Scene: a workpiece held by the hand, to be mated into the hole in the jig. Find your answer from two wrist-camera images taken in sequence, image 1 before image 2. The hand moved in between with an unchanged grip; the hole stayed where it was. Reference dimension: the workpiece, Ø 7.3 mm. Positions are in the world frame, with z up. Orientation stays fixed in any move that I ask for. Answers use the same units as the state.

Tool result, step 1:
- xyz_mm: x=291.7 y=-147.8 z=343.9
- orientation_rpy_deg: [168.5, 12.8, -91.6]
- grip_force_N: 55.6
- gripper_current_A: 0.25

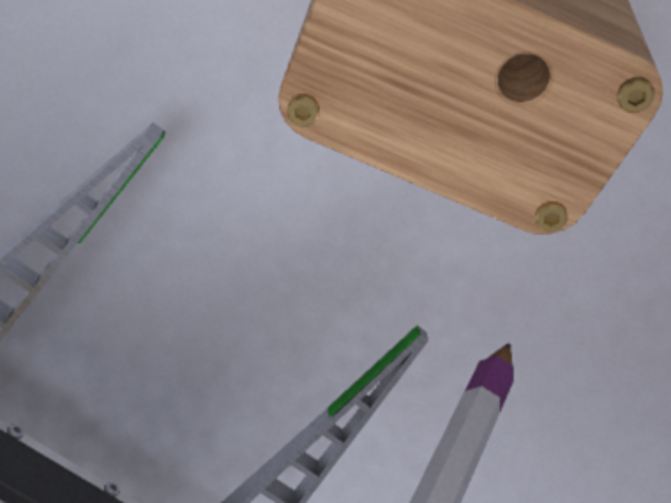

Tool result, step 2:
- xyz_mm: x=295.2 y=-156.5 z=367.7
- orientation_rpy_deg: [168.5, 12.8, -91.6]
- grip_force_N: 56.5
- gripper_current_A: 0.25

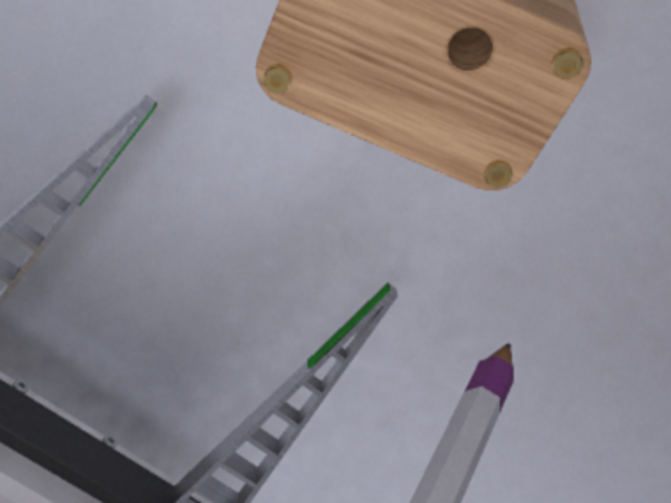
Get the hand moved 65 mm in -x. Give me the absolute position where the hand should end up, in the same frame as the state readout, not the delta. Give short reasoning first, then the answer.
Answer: Now at x=295.2 y=-156.5 z=367.7
Move by x=-65.0 y=0.0 z=0.0
x: 295.2 - 65.0 = 230.2
y: -156.5 + 0.0 = -156.5
z: 367.7 + 0.0 = 367.7
So: x=230.2 y=-156.5 z=367.7
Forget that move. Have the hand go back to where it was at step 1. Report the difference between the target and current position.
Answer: x=-3.5 y=8.7 z=-23.8
